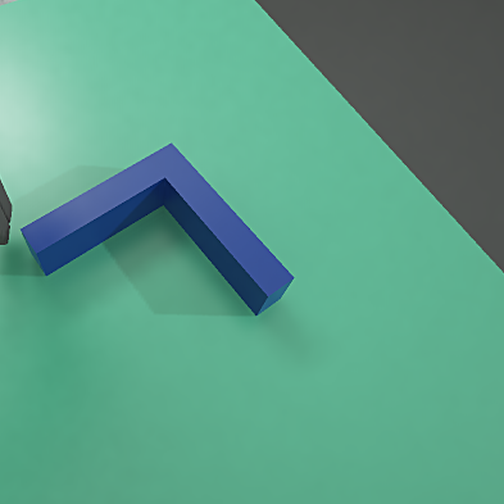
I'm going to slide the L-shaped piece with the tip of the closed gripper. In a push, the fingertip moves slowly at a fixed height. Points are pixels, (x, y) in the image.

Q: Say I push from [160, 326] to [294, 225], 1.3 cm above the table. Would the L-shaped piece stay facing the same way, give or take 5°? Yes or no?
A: No
